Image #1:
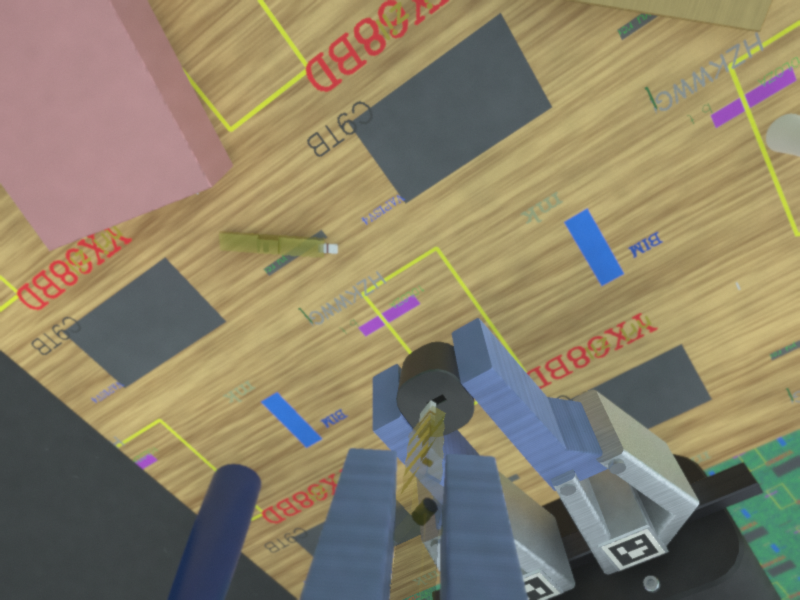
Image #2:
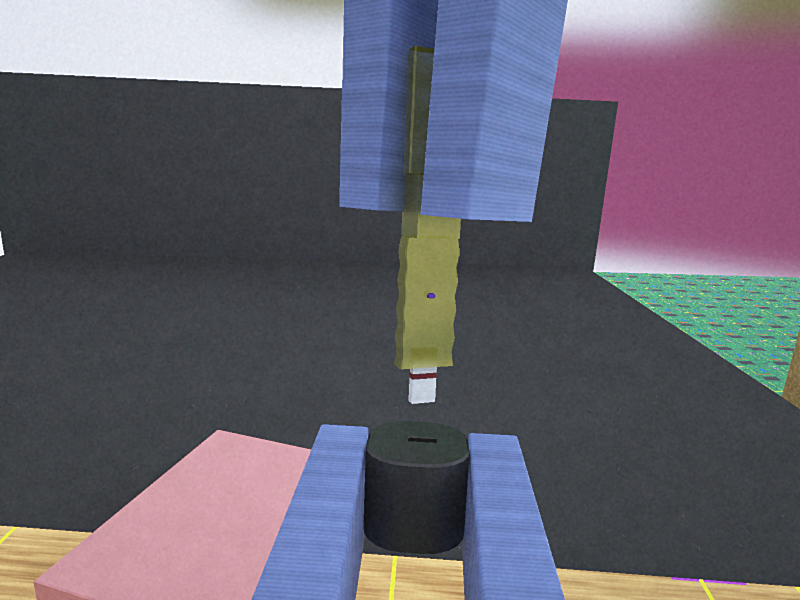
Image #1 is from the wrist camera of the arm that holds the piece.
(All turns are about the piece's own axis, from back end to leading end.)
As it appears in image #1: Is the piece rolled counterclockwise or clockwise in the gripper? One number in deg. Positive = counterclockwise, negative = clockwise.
-31
